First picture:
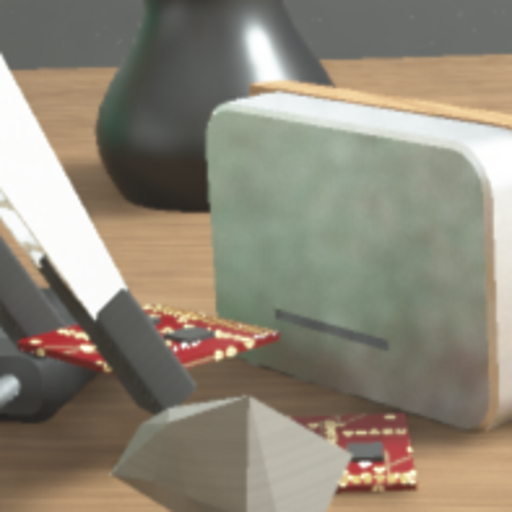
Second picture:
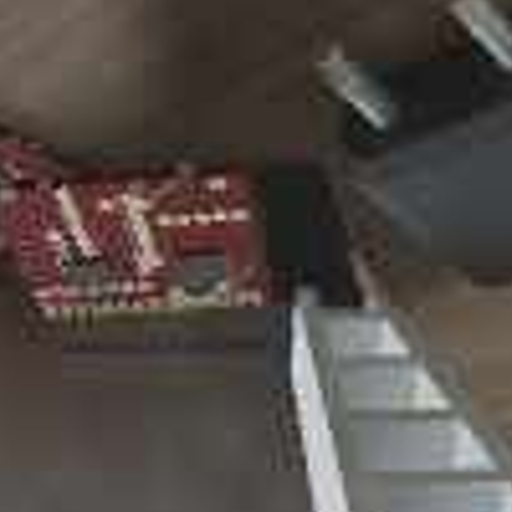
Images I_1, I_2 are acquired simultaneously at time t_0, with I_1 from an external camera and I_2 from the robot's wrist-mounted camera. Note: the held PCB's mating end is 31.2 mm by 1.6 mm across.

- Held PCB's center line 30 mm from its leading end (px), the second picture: (116, 199)
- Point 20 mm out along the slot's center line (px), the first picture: (250, 353)
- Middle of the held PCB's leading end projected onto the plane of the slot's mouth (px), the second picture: (169, 390)
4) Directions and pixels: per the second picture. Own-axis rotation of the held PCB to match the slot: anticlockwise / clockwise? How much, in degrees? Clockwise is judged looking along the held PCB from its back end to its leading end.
0 degrees
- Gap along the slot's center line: 0.0266 m
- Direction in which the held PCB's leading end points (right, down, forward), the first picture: [0.73, -0.14, 0.67]
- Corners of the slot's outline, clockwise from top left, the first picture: (274, 308), (388, 340), (388, 351), (275, 318)
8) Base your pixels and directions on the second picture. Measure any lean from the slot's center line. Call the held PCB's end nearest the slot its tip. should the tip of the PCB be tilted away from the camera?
no
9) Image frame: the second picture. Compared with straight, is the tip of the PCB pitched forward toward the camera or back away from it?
The tip is pitched back away from the camera.
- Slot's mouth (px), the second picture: (162, 347)
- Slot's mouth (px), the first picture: (329, 329)
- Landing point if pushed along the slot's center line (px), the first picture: (324, 289)
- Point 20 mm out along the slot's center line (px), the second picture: (154, 283)
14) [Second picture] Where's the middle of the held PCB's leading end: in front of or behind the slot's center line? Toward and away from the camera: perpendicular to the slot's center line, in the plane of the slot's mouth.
In front
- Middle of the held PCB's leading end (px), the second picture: (158, 307)
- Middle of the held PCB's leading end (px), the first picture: (217, 321)
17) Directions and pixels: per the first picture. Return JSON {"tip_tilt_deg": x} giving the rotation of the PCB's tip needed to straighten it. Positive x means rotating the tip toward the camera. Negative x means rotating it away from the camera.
{"tip_tilt_deg": 7}
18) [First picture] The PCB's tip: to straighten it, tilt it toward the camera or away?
Toward, by 7°.
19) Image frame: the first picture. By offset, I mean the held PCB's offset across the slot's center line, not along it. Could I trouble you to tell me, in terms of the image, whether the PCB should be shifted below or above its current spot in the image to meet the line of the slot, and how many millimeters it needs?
Below, 7.4 mm
